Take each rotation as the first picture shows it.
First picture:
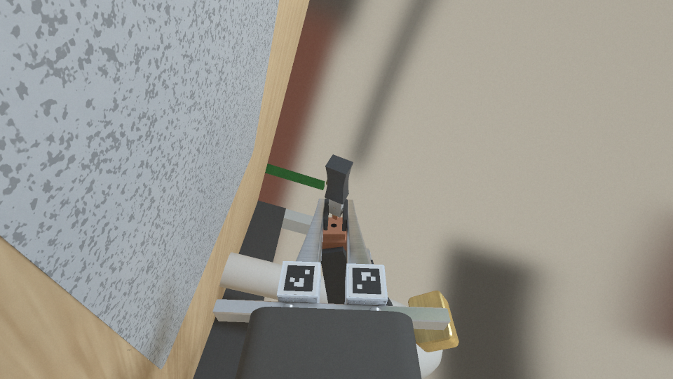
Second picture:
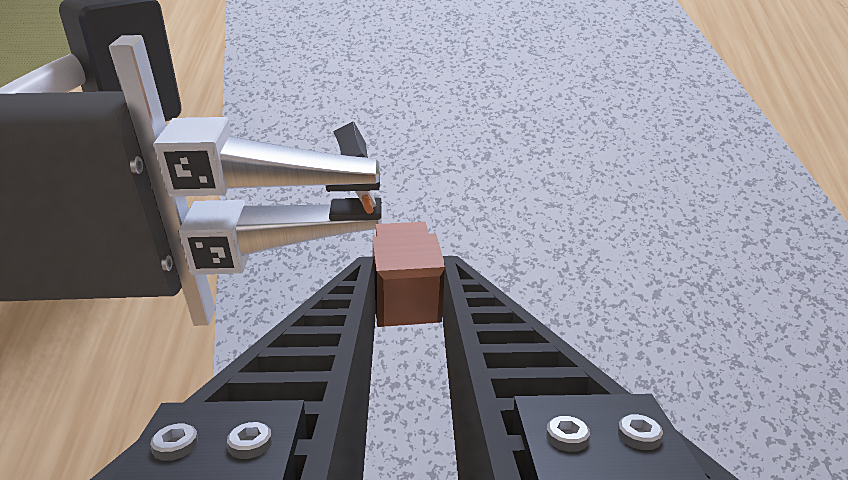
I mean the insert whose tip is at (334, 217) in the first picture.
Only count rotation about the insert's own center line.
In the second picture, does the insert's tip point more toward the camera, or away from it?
Toward
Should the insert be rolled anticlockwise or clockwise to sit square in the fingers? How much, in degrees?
23° anticlockwise
